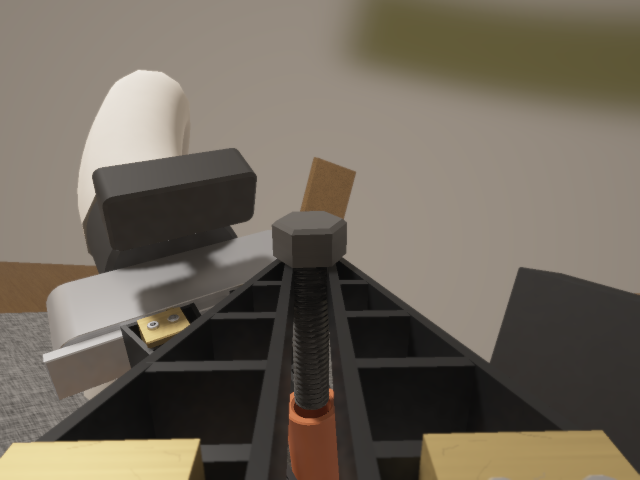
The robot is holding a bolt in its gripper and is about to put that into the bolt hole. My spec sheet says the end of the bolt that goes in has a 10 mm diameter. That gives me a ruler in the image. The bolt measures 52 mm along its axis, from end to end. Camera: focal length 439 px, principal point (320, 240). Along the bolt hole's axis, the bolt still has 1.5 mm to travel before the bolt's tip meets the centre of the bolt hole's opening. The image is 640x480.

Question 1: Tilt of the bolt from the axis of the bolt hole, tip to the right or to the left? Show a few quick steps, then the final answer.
Tip at (311, 398)
50 mm back along its center line: (309, 229)
If it were straight, that would be at (293, 229)
The difference has a component of 16.0 px to the right
At about 4.18 px/mm, that's 16.0 / 4.18 = 3.8 mm
Its back end leans asin(3.8 / 50) = 4° that way, so its tip points to the left
Answer: Left

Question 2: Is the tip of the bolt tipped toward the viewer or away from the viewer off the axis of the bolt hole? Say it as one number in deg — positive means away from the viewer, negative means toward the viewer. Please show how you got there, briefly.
If it were straight, the bolt would be seen about 50° from end-on
It's seen about 50° from end-on
Its back end leans 50 - 50 = 0°
Answer: 0

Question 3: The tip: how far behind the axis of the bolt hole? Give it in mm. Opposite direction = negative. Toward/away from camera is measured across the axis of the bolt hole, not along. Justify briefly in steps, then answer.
Tip at (311, 398), bolt hole at (312, 402)
Gap along the axis ≈ 1.5 mm
Pushed straight in, it lands at (312, 402)
Its miss has a component of 0.0 px away from the viewer
Scale that way ≈ 2.45 px/mm
Offset = 0.0 / 2.45 = 0.0 mm
Answer: 0.0

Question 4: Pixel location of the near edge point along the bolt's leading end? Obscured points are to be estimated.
(312, 410)

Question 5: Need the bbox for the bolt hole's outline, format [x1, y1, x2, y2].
[293, 390, 330, 416]

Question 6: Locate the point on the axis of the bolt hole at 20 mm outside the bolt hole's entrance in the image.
(305, 341)

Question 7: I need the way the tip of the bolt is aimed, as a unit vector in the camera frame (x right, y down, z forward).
[0.00, 0.94, 0.35]

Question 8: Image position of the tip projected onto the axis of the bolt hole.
(311, 398)
